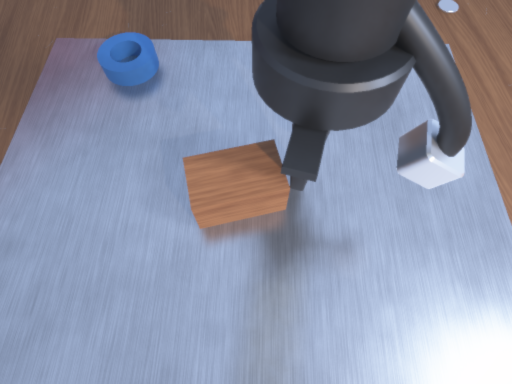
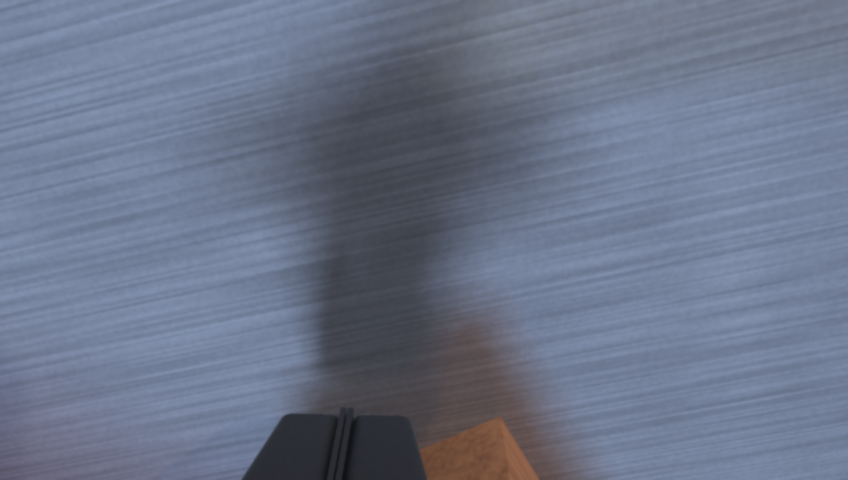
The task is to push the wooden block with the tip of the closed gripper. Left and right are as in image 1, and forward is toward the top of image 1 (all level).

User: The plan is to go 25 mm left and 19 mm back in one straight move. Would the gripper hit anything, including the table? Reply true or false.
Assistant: true
